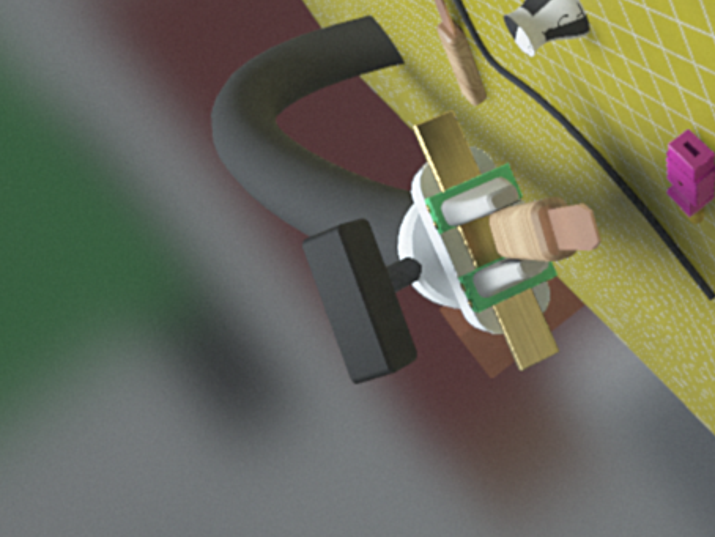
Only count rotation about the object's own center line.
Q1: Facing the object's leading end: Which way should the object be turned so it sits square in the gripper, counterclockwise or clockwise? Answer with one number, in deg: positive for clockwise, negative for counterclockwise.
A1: -7
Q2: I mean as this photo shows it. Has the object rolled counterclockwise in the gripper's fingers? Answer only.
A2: No
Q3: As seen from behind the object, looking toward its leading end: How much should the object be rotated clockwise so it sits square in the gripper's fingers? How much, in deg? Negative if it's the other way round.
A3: 7
